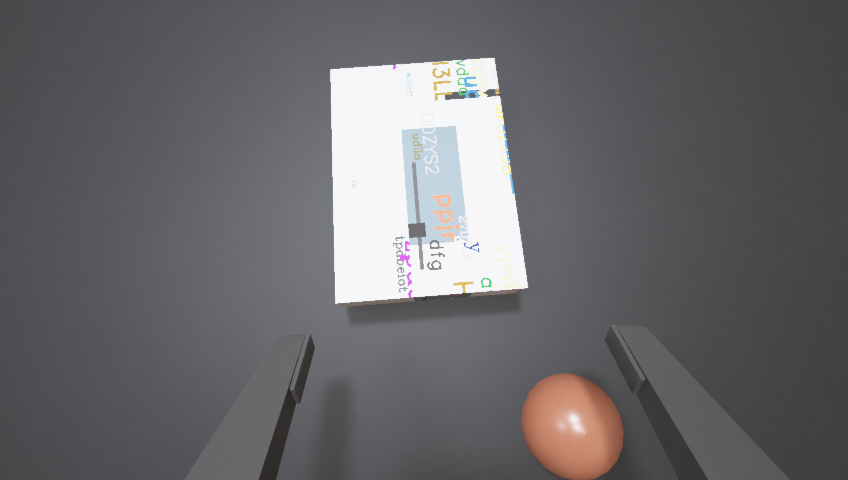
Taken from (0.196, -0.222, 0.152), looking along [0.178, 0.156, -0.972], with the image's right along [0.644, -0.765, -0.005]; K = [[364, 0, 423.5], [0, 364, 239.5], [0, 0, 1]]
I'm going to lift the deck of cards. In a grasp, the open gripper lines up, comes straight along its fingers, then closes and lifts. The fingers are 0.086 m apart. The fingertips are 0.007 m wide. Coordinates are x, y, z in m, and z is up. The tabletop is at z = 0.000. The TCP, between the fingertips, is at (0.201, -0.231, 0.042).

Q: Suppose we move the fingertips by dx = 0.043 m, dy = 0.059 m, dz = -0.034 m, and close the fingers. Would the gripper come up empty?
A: No.

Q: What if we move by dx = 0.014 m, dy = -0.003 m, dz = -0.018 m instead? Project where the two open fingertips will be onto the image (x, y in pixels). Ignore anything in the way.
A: (363, 313) and (610, 306)

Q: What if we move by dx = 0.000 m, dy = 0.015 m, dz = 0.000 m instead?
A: (277, 308) and (565, 300)

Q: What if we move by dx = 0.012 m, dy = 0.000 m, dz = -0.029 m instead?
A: (358, 312) and (588, 305)
